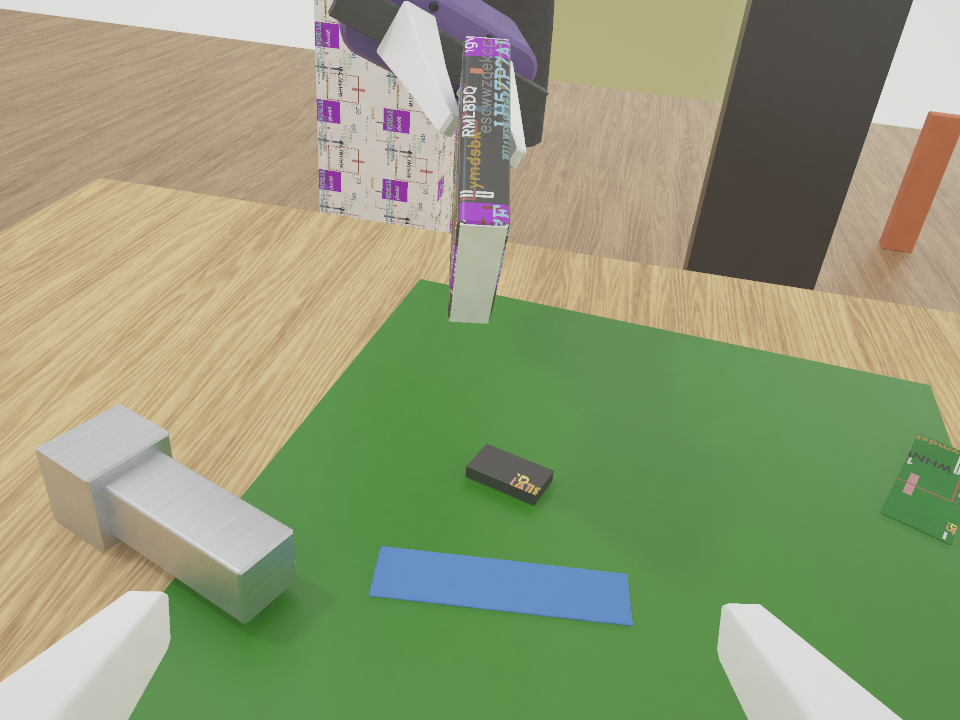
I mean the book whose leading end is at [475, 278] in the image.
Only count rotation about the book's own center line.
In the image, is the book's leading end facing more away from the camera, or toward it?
Toward
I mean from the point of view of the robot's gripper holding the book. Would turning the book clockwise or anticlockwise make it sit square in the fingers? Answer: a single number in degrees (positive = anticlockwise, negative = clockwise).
31.3
